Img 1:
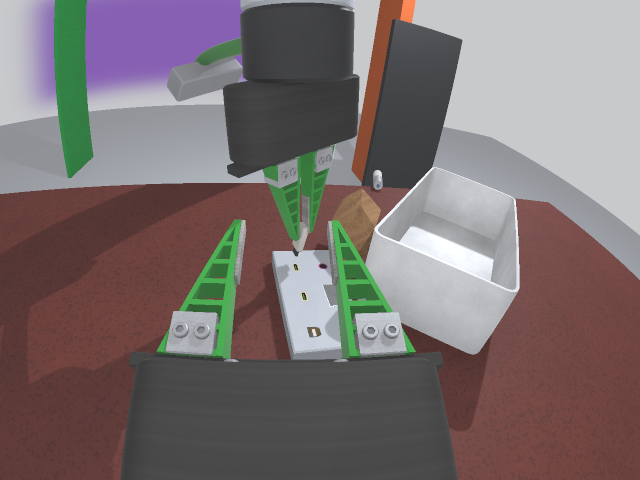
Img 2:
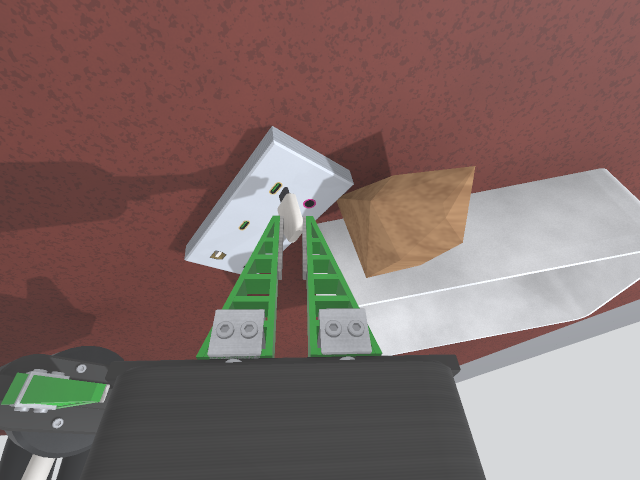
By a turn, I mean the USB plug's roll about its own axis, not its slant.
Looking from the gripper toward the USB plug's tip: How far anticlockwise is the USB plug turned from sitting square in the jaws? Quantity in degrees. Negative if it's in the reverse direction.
-26
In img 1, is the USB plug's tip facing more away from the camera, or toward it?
away
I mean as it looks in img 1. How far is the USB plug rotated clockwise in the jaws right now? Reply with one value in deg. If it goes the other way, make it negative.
26
